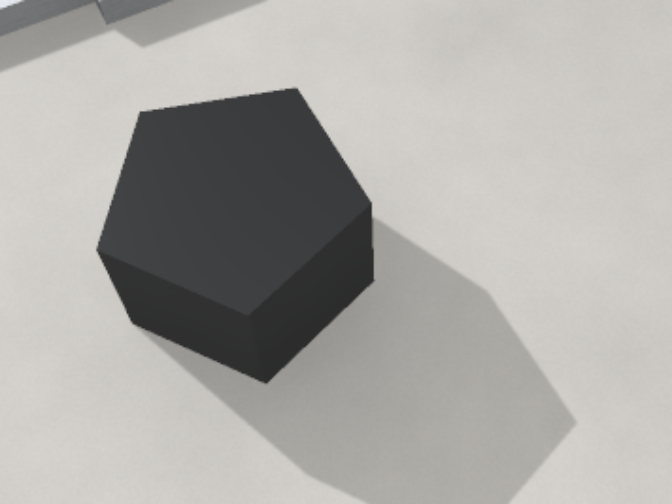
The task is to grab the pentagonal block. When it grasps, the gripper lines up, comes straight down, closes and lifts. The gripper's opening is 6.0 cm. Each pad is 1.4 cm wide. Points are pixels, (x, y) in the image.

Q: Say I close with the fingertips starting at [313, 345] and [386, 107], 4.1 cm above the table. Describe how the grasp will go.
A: The fingers miss it, and close on air.
